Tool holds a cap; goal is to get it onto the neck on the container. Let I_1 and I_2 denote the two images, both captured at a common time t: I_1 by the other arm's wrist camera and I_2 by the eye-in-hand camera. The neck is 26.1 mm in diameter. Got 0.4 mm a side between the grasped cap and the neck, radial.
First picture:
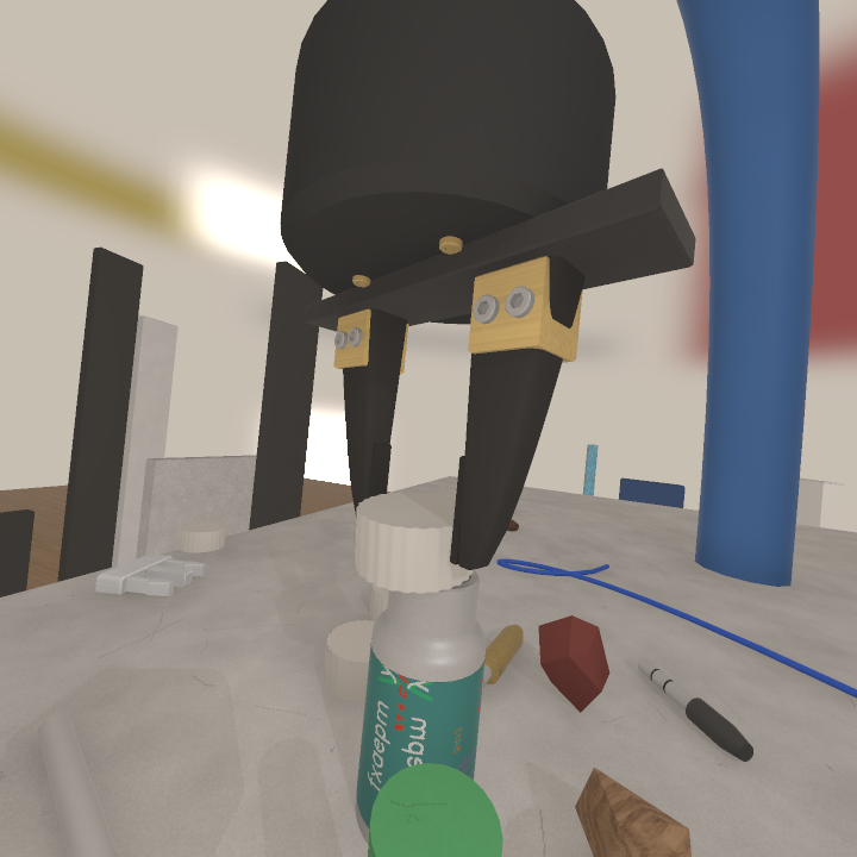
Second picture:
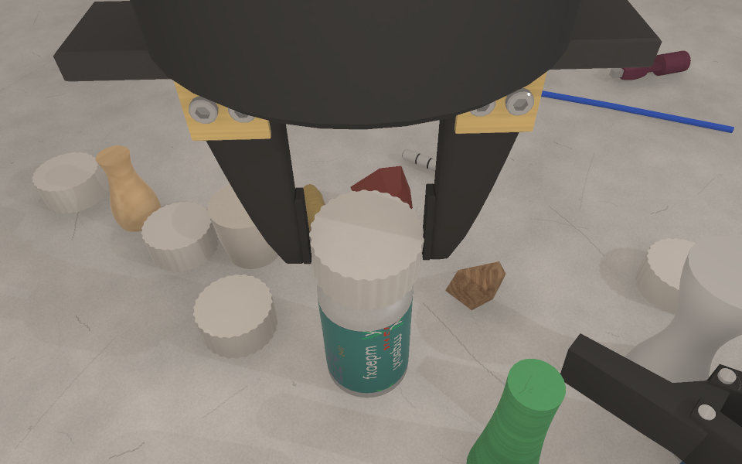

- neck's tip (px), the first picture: [435, 571]
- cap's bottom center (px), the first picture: [414, 562]
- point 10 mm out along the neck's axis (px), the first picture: [438, 537]
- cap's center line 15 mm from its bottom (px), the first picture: [417, 509]
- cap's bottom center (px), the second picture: [366, 263]
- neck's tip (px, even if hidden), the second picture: [363, 250]
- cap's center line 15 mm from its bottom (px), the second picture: [367, 233]
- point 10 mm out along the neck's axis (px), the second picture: [362, 228]
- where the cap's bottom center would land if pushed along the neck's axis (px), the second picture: [366, 273]
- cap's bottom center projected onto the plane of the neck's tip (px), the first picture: [413, 578]
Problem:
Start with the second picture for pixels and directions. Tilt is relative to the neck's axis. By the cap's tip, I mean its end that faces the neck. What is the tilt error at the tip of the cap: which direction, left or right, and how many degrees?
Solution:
Left, 2°
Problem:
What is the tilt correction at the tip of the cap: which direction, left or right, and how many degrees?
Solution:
Right, 2°
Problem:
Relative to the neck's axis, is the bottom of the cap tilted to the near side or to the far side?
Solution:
far side
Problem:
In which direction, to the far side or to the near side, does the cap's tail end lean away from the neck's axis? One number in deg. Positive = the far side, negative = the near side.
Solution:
-6
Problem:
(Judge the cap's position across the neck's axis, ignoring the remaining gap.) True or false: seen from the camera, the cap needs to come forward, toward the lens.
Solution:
False
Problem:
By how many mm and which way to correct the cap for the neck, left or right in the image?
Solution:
1 mm left
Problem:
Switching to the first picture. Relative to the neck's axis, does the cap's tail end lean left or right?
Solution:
left
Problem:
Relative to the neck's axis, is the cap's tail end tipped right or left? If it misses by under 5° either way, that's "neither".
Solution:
neither
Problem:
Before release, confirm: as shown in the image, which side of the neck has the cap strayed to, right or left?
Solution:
Left
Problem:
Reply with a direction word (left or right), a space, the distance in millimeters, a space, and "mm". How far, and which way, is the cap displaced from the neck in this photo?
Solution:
left 6 mm
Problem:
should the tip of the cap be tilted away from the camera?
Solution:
no
